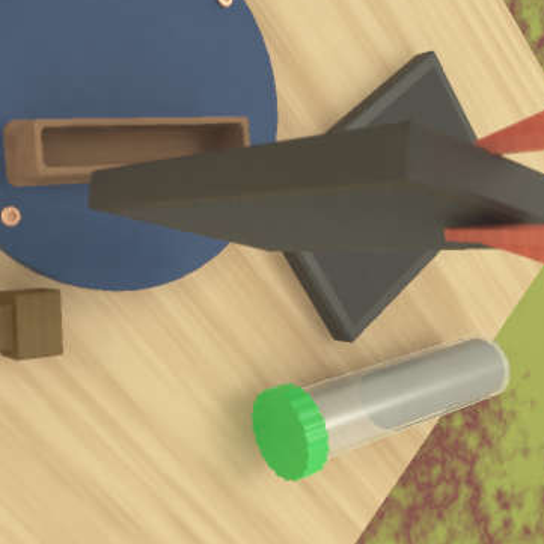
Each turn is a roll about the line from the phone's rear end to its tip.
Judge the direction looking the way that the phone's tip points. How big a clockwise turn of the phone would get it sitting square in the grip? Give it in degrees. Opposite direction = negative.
-15
